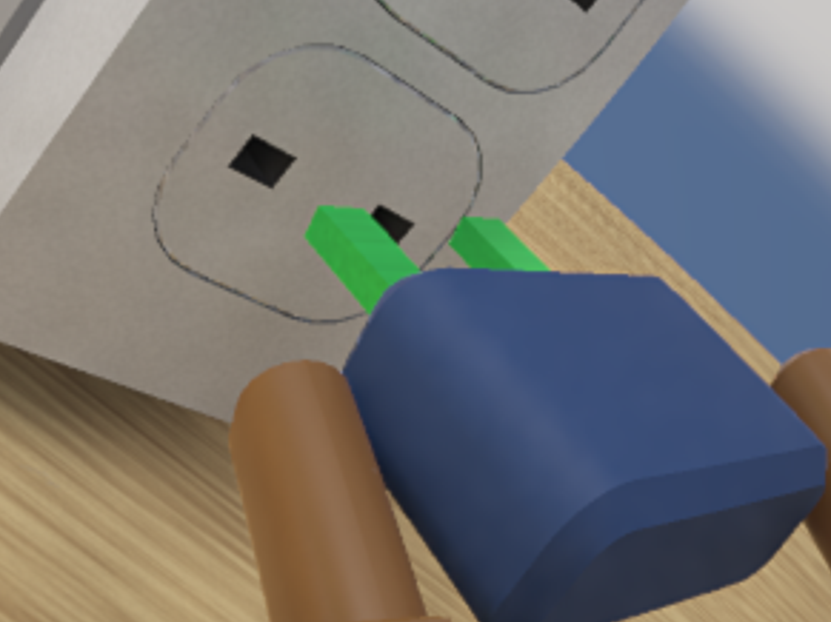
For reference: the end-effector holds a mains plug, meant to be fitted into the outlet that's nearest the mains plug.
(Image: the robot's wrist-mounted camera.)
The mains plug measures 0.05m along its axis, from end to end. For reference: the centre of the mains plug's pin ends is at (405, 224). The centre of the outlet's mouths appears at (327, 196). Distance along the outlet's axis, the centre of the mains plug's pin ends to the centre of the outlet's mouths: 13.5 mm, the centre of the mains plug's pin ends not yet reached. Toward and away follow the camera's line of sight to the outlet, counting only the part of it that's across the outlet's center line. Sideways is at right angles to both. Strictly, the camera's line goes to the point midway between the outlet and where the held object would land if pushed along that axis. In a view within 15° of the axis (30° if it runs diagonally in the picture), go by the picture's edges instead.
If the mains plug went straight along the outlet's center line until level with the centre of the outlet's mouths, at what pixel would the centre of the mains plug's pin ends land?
(356, 158)
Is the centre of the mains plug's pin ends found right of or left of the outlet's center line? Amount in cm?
Right, 0.6 cm
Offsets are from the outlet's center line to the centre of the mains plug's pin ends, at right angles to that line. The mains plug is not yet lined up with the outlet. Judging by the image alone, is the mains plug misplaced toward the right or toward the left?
Toward the right
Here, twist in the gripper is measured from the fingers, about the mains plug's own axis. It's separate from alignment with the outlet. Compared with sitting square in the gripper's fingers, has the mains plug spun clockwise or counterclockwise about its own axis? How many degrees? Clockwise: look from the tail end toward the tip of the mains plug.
Clockwise, 14.1°
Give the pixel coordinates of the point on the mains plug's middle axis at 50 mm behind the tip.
(695, 558)
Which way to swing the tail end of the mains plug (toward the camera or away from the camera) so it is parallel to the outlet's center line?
Toward
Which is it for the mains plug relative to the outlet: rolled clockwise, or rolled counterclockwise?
Counterclockwise
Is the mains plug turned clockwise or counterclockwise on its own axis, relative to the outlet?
Counterclockwise
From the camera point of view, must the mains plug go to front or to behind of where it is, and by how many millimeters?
To behind, 2 mm
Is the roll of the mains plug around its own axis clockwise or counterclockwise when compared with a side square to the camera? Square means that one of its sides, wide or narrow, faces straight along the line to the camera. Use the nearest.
Counterclockwise
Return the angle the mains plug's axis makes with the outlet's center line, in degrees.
8.4°
